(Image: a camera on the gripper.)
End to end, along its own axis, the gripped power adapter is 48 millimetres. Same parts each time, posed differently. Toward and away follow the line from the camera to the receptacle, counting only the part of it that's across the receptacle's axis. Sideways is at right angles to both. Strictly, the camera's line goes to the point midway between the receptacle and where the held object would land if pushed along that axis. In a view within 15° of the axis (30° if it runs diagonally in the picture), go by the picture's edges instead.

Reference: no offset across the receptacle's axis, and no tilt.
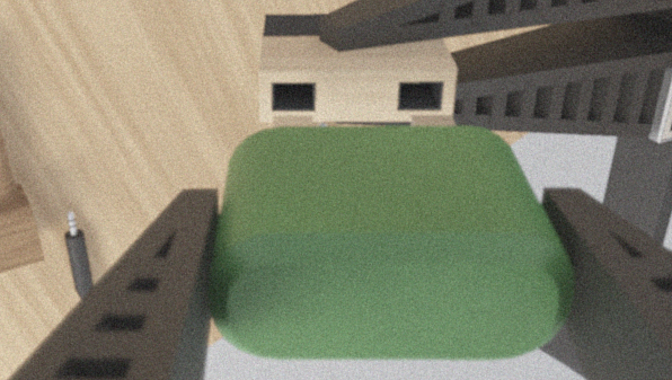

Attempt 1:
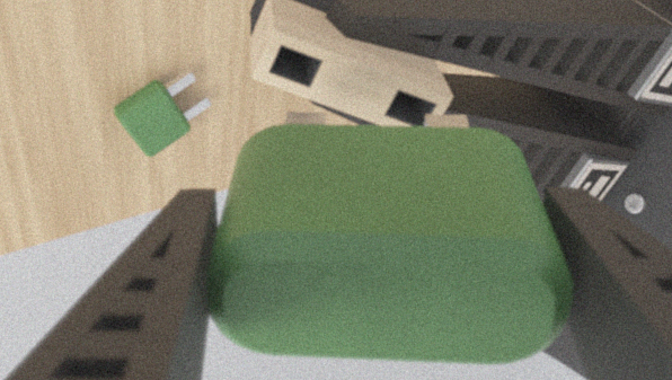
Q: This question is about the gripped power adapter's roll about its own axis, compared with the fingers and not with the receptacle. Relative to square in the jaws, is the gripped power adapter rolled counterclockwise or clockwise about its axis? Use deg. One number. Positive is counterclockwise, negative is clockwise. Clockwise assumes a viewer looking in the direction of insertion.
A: -0.1
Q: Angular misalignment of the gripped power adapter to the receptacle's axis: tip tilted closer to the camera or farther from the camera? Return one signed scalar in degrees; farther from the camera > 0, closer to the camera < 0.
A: 4.7
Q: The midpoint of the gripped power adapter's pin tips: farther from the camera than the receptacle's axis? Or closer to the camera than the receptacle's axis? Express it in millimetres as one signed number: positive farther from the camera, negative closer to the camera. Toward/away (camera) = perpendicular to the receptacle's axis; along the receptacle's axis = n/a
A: 1
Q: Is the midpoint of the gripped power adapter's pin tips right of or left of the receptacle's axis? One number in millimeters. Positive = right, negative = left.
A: 2
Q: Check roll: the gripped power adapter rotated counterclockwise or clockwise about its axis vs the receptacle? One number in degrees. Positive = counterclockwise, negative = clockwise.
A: 23.7
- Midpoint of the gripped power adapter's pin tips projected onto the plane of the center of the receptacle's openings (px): (365, 92)
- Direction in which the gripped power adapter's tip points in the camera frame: [0.08, -0.52, 0.85]

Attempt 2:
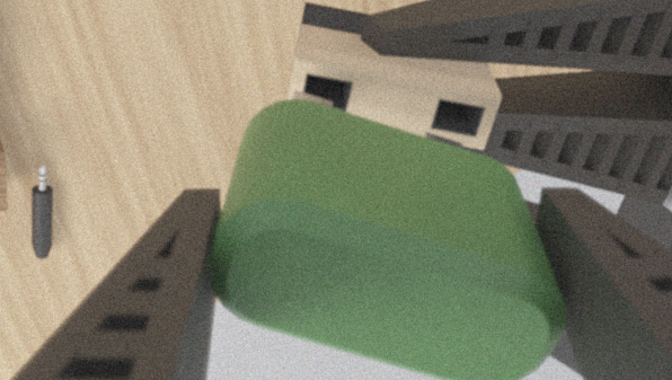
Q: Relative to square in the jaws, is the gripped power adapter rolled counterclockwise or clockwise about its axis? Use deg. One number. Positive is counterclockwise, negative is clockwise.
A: -18.0
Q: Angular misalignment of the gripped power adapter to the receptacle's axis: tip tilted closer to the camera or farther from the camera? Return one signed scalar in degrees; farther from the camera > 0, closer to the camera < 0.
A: 0.0
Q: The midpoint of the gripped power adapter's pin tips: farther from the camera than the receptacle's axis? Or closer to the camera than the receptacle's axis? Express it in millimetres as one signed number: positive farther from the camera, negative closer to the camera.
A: 1
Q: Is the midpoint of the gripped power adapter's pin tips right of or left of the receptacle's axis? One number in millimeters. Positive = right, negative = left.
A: -3
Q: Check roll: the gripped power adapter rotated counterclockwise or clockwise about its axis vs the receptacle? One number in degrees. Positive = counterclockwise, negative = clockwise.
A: -7.3
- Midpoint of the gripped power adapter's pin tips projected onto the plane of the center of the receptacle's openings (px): (373, 115)
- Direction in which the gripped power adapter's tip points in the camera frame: [0.07, -0.50, 0.86]

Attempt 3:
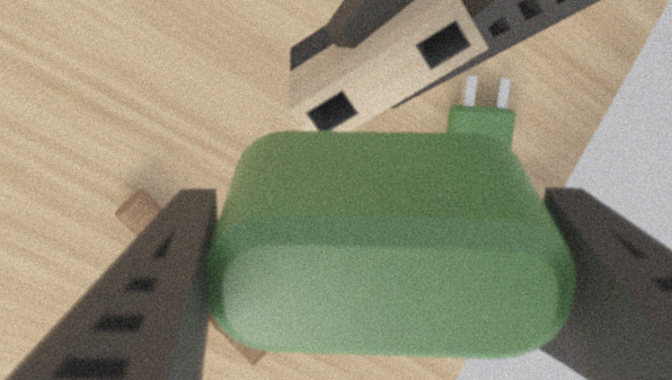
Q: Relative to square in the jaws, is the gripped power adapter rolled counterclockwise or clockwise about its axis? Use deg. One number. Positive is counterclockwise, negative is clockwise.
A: -0.1
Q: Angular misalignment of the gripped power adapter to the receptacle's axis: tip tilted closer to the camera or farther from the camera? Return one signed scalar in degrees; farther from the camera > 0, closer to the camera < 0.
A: 6.0
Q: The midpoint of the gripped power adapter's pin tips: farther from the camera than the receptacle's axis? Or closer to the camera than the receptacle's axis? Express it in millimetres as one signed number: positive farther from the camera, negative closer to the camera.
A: 5
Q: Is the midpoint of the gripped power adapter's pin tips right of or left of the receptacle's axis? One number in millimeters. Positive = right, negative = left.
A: -4
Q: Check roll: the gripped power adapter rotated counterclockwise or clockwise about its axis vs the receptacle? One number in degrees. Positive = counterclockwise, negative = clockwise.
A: -33.7
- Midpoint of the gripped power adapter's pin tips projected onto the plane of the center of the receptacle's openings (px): (366, 112)
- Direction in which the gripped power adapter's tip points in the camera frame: [0.07, -0.43, 0.90]

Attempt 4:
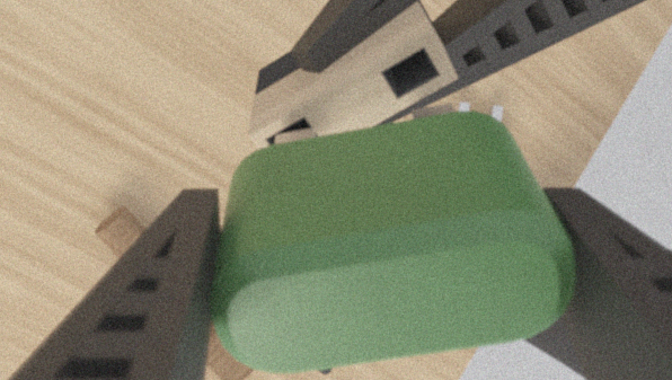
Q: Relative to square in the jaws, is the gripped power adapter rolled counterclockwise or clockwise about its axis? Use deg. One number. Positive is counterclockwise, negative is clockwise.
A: 11.3
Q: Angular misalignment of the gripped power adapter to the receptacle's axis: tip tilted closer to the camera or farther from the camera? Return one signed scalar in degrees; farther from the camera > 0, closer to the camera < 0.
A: -0.2
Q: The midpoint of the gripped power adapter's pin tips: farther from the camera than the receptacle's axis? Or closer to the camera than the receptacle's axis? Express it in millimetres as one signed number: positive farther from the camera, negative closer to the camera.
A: 3
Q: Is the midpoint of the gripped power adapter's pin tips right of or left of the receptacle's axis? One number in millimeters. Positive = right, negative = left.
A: 2
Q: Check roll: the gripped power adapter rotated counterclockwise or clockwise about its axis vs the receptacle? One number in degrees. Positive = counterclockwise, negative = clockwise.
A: -20.8
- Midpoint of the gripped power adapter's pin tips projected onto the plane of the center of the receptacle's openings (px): (363, 122)
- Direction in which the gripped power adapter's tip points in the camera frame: [0.03, -0.49, 0.87]

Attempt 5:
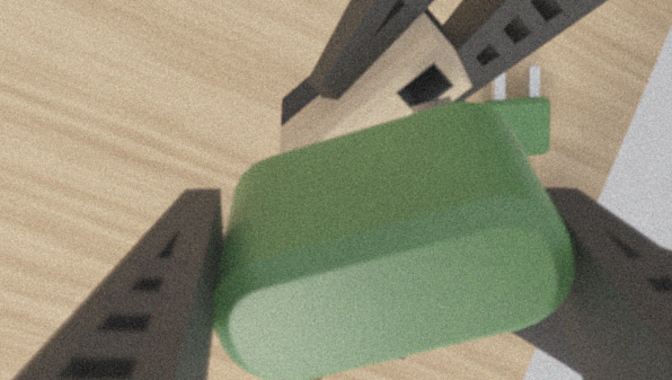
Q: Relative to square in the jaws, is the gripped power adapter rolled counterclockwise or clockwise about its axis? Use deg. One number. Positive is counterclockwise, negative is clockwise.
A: 18.5
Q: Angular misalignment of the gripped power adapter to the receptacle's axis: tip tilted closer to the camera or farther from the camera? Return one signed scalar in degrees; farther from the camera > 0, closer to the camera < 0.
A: 2.1
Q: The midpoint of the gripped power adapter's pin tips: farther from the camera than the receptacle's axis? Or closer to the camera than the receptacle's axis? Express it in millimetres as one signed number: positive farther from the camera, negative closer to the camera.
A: -2
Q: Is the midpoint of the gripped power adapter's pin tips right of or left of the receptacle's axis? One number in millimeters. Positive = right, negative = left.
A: -1
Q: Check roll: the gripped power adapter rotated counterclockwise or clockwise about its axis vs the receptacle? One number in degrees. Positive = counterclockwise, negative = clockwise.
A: -23.5
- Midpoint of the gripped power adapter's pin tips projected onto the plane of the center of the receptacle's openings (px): (364, 120)
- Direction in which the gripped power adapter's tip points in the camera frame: [0.05, -0.48, 0.88]

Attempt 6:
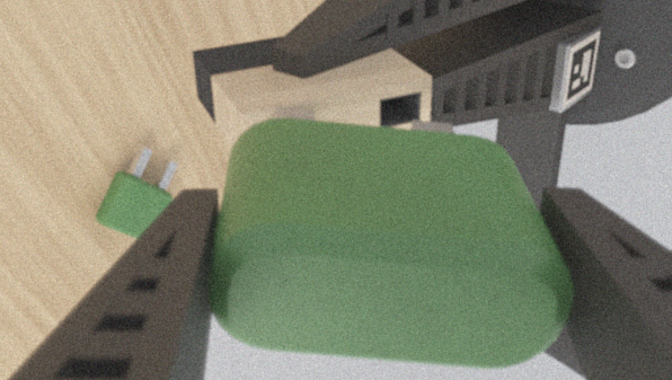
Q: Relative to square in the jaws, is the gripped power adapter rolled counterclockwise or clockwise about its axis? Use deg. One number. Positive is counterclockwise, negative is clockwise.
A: -6.2
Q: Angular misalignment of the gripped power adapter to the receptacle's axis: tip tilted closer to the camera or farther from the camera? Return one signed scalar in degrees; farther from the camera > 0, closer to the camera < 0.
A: 13.7
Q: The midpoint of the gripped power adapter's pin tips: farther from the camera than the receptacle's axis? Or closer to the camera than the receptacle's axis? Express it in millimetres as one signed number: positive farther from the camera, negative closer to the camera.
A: 0
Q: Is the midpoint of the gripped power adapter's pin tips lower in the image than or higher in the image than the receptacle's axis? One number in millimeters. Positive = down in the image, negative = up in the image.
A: -2
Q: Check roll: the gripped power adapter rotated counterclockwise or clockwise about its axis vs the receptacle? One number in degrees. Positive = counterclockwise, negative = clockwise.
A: -8.3
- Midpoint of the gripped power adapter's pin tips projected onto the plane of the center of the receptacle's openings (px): (349, 113)
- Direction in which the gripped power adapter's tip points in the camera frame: [0.02, -0.51, 0.86]
